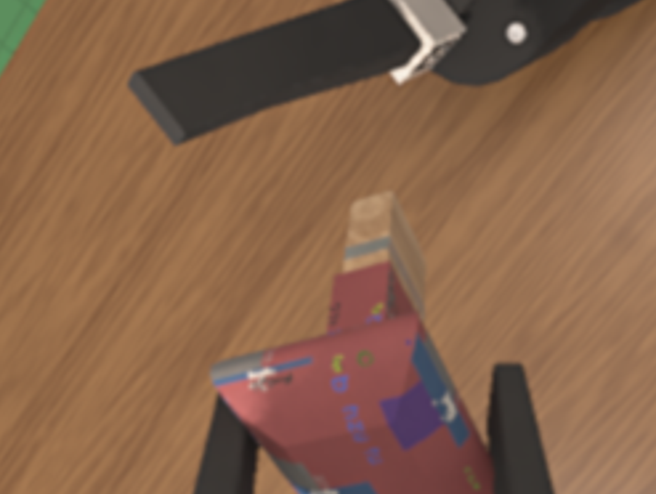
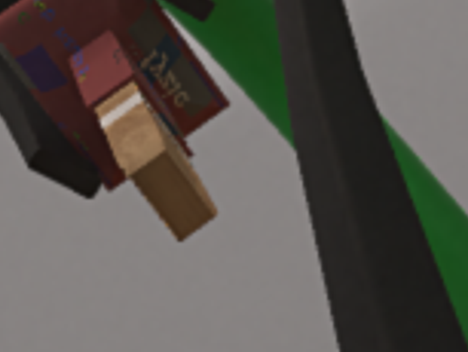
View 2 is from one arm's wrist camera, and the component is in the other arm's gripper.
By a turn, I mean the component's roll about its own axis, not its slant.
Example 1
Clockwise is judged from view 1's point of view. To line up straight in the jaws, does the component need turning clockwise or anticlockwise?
clockwise

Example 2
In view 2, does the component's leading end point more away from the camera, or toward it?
toward
